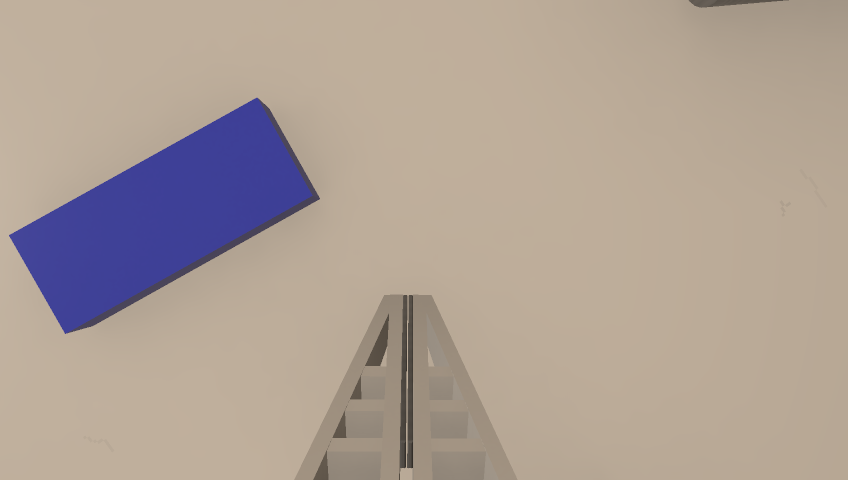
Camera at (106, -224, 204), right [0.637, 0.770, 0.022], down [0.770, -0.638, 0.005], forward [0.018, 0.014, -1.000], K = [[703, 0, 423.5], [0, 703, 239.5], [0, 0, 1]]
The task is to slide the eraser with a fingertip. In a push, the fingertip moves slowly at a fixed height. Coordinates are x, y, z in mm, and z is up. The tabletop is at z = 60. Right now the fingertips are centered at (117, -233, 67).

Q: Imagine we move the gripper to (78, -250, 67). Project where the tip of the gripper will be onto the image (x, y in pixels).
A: (211, 209)

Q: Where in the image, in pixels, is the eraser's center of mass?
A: (171, 216)

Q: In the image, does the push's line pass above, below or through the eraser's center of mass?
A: Above it

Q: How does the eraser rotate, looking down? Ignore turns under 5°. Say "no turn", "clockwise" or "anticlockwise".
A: anticlockwise
